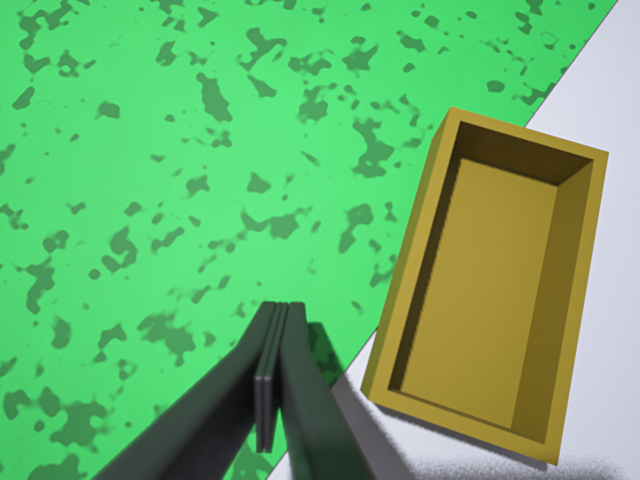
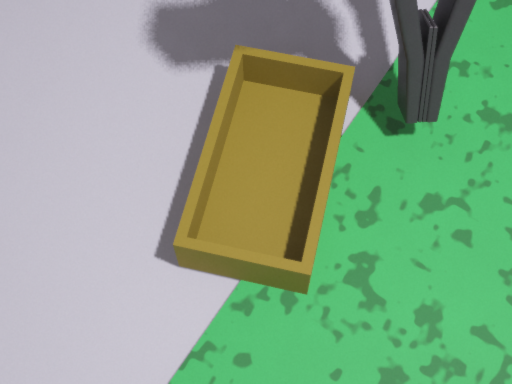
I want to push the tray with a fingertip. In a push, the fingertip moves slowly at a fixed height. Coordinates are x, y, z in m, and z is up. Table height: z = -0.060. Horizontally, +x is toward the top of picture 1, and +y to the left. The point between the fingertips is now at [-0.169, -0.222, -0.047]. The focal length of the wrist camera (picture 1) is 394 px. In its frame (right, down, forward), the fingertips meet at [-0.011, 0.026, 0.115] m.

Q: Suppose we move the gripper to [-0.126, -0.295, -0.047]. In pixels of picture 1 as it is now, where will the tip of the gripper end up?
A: [514, 188]

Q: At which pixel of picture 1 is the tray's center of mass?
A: [479, 273]

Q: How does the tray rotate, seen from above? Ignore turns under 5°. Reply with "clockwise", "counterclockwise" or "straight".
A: clockwise
